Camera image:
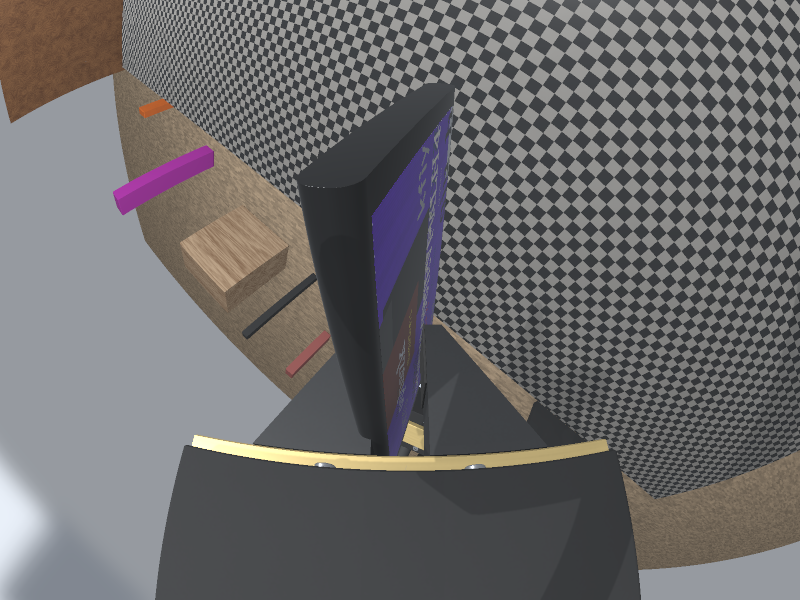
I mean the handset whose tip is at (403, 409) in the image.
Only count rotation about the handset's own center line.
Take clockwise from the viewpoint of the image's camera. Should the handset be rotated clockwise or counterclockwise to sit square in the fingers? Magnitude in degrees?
Counterclockwise, 16°
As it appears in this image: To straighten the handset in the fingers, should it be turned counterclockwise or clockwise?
Counterclockwise
